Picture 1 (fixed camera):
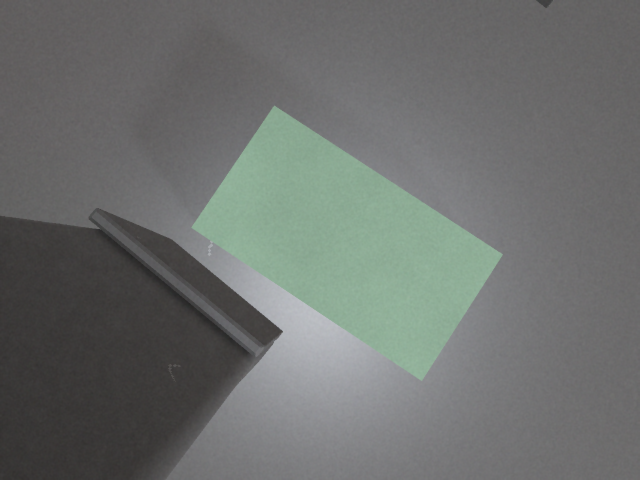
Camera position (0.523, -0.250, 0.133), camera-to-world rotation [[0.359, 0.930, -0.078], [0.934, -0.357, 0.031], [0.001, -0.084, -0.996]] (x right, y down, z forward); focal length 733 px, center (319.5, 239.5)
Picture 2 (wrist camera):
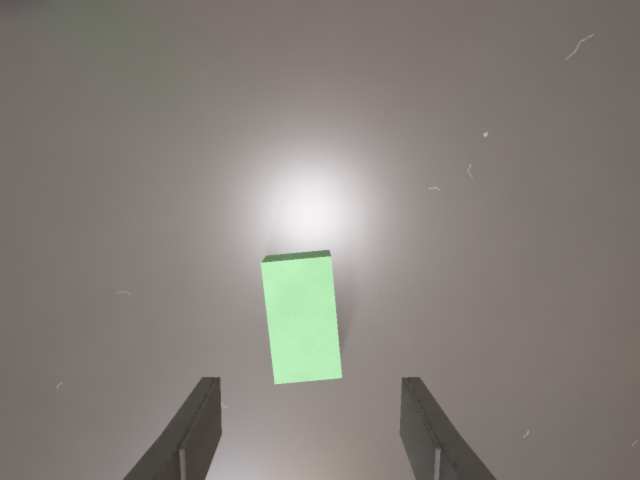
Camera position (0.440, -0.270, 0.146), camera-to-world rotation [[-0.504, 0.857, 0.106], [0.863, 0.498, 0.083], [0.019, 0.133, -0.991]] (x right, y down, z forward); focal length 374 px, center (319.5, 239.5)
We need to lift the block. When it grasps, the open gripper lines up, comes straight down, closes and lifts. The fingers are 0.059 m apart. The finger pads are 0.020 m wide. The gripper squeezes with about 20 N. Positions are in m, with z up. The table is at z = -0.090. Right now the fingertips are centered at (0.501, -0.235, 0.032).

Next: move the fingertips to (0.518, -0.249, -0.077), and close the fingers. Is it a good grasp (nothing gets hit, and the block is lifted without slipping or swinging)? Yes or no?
No

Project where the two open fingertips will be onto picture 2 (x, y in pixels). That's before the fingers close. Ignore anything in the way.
(230, 316) and (326, 316)

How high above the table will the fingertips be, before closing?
0.013 m

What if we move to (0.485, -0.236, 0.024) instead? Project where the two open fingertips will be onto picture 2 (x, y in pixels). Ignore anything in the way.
(245, 353) and (416, 354)

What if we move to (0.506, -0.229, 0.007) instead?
(243, 387) and (391, 386)

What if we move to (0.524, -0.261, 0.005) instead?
(153, 383) and (301, 383)
